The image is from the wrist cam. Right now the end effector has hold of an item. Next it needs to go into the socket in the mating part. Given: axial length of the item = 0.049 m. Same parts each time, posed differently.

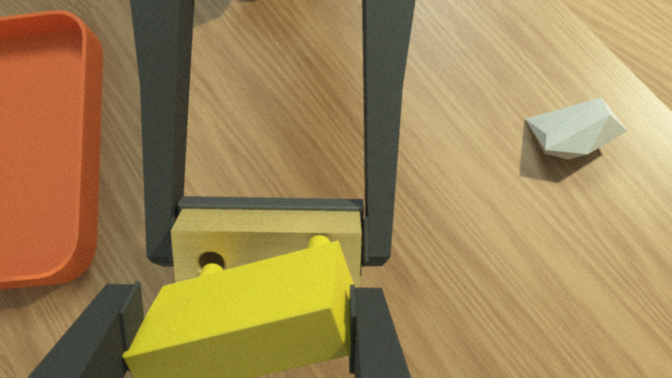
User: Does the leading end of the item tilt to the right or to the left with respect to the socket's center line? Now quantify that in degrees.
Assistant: 3° right
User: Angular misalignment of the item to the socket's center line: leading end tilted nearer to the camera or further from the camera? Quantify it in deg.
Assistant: 1° nearer
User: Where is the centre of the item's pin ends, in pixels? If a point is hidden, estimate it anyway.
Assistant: (265, 259)
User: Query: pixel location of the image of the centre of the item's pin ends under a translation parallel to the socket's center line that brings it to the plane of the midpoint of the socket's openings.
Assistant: (266, 257)
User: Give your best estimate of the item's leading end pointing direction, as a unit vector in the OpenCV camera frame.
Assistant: [0.05, -0.38, 0.92]

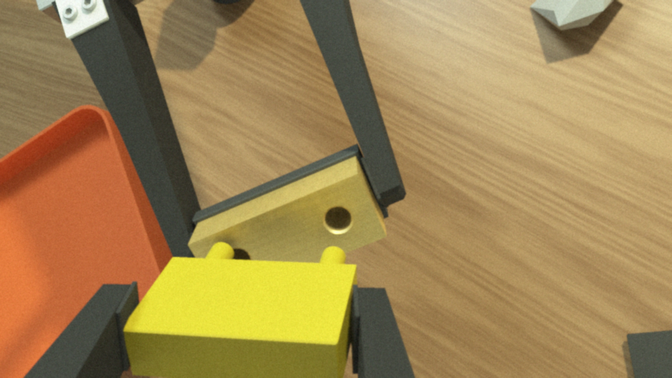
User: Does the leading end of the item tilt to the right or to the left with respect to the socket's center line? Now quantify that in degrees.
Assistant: 8° right
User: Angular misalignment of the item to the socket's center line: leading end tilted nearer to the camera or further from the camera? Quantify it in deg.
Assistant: 6° nearer
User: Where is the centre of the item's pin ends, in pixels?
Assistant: (278, 253)
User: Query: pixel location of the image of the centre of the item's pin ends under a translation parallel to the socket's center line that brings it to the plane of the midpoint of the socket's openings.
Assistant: (279, 245)
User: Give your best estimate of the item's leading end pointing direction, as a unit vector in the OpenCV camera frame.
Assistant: [0.16, -0.44, 0.88]

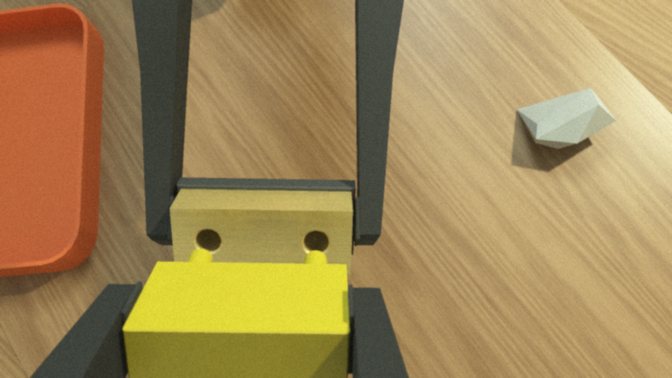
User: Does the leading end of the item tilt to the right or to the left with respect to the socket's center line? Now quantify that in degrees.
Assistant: 0°
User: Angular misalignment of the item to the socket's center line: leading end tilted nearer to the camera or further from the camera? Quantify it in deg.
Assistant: 0°
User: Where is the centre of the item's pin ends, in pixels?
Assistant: (258, 259)
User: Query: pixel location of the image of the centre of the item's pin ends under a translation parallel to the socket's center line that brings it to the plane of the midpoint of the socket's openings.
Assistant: (262, 242)
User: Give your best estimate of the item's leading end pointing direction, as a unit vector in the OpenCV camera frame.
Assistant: [-0.01, -0.38, 0.93]

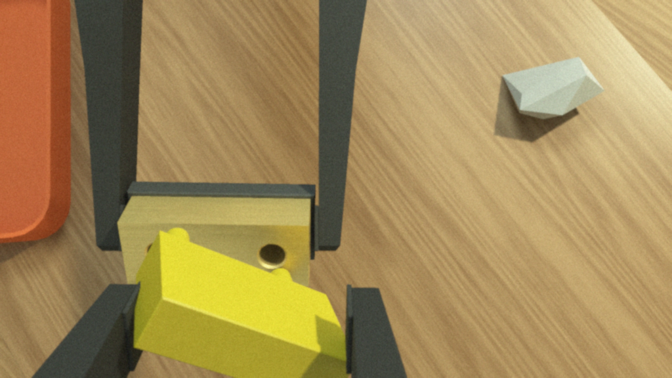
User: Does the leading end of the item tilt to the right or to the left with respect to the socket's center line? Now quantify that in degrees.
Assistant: 13° left
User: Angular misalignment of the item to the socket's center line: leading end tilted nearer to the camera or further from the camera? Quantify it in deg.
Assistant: 9° further
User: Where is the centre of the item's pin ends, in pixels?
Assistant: (229, 258)
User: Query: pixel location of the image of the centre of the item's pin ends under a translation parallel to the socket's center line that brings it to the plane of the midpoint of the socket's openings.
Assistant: (231, 251)
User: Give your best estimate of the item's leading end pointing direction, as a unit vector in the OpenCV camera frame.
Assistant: [-0.26, -0.39, 0.88]
